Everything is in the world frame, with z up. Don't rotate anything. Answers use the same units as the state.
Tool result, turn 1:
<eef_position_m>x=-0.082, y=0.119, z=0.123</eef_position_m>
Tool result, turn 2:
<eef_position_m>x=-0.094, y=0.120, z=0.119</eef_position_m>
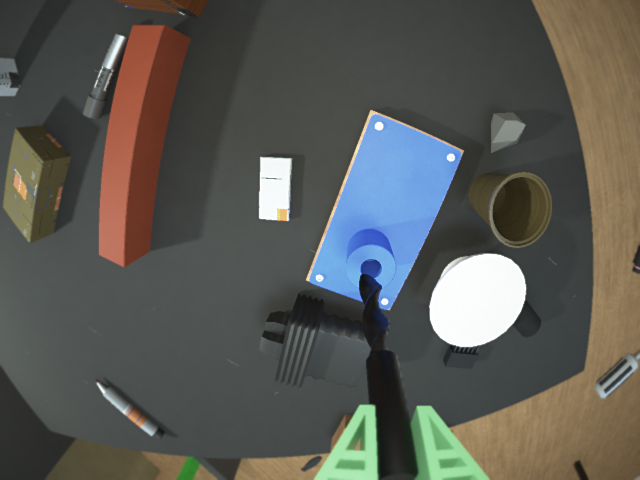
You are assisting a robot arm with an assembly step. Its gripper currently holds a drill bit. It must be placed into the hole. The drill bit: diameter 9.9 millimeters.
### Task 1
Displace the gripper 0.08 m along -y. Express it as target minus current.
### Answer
x=0.000, y=-0.080, z=0.000
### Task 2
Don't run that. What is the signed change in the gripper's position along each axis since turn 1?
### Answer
x=-0.012, y=0.001, z=-0.004
